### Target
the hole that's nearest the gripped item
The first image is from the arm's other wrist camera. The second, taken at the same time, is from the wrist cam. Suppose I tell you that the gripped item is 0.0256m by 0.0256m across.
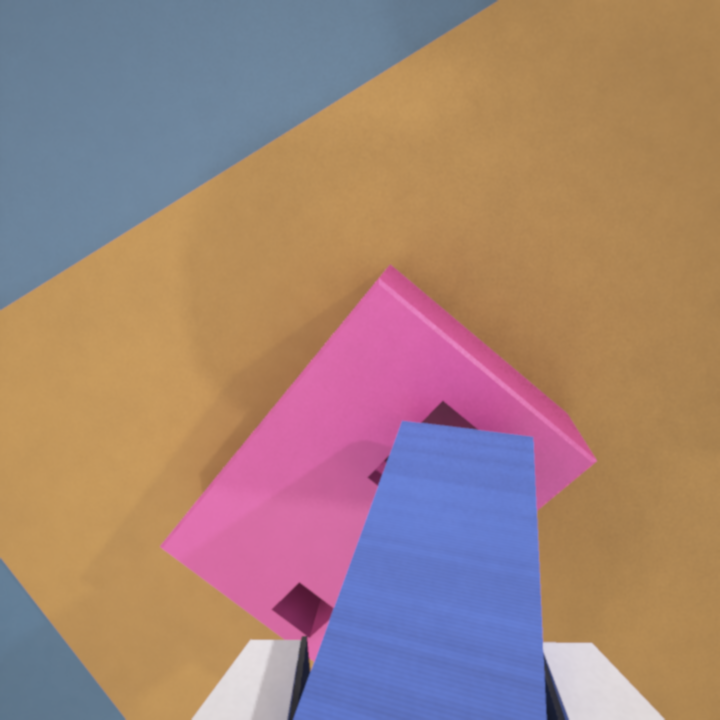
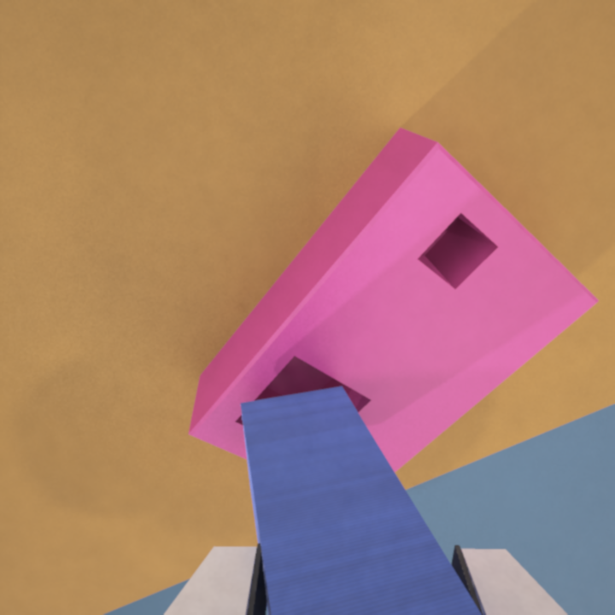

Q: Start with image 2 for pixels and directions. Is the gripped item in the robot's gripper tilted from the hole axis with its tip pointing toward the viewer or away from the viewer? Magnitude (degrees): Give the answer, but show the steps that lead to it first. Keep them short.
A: If it were straight, the gripped item would be seen about 47° from end-on
It's seen about 38° from end-on
Its rear end leans 47 - 38 = 9° toward the viewer, so its tip points away from the viewer
Answer: 9° away
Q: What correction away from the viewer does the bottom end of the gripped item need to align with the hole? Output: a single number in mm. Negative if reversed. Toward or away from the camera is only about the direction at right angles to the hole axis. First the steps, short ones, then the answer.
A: Image 2: tip at (294, 434), hole at (303, 410)
Image 1: tip at (462, 474), hole at (447, 476)
Let g be the gap along the axis, d the offset away from image 2's camera, and s the offset to the right in image 2
s ≈ -3.1 mm
In image 2 it looks 5.6 mm out along the axis: 0.69 g + 0.72 d + 0.01 s = 5.6
In image 1 it looks -0.3 mm out along the axis: 0.51 g - 0.86 d - 0.02 s = -0.3
Solving: g = 4.8 mm, d = 3.2 mm
Answer: -3.2
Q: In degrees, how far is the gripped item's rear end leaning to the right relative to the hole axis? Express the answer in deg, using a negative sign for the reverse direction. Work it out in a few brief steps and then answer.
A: Tip at (294, 434)
30 mm back along its center line: (325, 528)
If it were straight, that would be at (305, 550)
The difference has a component of 22.1 px to the right
At about 5.12 px/mm, that's 22.1 / 5.12 = 4.3 mm
Its rear end leans asin(4.3 / 30) = 8° that way, so its tip points to the left
Answer: 8
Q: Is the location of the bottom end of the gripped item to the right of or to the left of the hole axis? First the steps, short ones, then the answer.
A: Tip at (294, 434), hole at (303, 410)
Gap along the axis ≈ 4.8 mm
Pushed straight in, it lands at (293, 421)
Its miss has a component of 11.5 px to the left
Scale that way ≈ 3.73 px/mm
Offset = 11.5 / 3.73 = 3.1 mm
Answer: Left
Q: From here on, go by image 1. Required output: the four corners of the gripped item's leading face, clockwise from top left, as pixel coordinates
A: (408, 422), (526, 437), (514, 524), (409, 506)
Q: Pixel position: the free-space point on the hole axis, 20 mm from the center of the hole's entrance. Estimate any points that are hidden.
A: (449, 532)
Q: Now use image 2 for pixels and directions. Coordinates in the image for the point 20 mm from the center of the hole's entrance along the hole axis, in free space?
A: (311, 474)
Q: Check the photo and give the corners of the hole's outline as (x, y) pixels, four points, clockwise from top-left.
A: (294, 355), (371, 400), (311, 457), (235, 421)
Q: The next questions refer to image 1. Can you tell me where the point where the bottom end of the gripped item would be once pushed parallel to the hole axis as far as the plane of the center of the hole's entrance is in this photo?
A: (461, 463)
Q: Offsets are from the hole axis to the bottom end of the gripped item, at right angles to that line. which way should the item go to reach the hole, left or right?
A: left
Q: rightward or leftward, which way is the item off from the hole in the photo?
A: rightward
